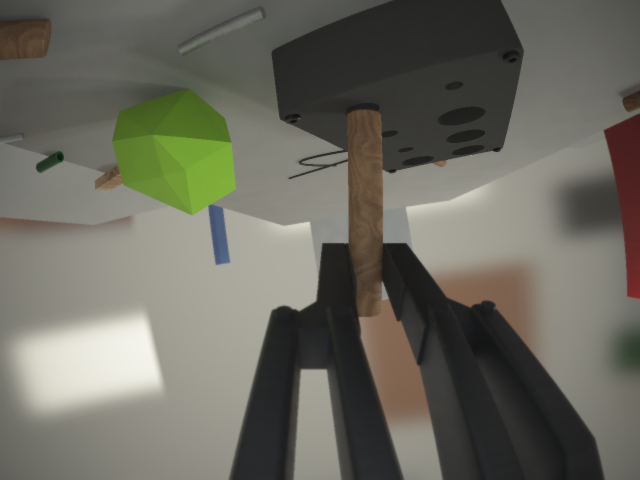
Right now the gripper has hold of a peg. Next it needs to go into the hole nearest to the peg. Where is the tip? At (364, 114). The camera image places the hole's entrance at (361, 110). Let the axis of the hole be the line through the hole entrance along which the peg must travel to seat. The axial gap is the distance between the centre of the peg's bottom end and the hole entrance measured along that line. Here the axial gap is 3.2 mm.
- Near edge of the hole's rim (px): (360, 103)
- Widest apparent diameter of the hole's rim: 36 px
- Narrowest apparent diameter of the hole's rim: 14 px
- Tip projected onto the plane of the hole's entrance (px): (362, 107)
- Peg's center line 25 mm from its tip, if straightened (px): (374, 168)
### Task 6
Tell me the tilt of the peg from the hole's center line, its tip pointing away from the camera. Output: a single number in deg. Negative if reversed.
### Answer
-2
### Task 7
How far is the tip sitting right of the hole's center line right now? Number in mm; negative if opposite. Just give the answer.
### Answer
0.7
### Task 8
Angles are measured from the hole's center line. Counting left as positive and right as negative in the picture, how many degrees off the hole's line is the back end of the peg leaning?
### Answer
9°
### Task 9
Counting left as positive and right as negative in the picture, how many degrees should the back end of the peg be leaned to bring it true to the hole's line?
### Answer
-9°
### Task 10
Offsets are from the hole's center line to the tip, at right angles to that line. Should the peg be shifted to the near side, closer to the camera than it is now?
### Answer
No
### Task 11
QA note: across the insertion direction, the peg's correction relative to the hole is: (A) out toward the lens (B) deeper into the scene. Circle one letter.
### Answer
B
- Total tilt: 10 degrees
